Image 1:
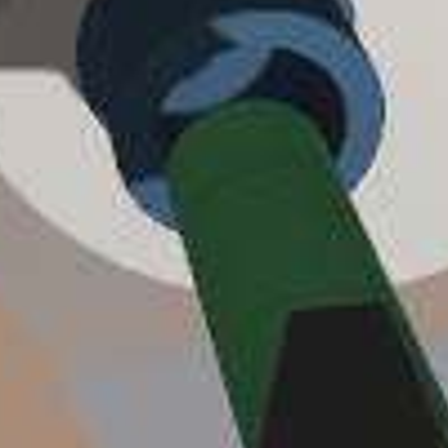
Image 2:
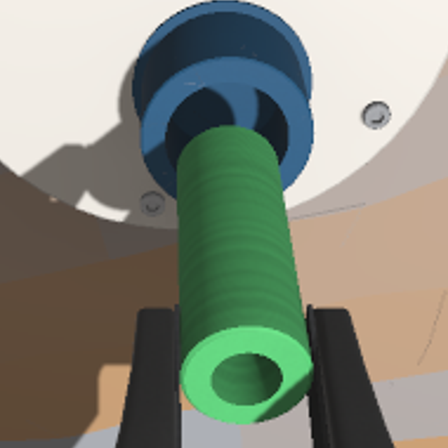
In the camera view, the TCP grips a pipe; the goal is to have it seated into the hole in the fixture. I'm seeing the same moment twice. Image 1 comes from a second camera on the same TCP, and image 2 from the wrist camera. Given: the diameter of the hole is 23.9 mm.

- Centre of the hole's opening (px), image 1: [251, 133]
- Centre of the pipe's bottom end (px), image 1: [246, 170]
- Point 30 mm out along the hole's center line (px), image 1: [310, 280]
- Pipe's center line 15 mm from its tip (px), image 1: [274, 244]
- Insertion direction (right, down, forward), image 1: [-0.19, -0.56, 0.81]
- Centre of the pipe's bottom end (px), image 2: [227, 171]
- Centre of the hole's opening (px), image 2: [226, 140]
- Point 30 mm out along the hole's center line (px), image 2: [235, 228]
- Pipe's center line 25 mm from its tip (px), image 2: [234, 248]
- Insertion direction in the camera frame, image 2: [0.00, -0.66, 0.75]
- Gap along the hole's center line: 7.8 mm
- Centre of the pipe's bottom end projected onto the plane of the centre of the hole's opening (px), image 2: [225, 150]
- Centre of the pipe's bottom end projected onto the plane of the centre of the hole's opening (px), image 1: [233, 136]
